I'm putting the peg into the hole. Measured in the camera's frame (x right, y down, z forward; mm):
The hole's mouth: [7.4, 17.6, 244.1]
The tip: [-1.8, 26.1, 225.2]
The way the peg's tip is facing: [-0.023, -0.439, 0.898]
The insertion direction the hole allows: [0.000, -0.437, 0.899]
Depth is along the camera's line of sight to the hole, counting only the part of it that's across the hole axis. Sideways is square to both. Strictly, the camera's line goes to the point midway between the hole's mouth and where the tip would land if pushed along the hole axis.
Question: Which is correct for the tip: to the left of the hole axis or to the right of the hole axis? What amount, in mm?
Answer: 9.1 mm left
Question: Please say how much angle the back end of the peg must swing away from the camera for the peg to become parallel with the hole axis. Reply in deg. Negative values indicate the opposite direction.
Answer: -0.1
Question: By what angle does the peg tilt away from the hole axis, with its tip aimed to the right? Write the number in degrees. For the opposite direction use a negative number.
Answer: -1.3
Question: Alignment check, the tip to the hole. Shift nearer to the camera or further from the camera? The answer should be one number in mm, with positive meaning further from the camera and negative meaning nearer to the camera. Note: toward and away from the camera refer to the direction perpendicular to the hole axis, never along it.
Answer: 0.8
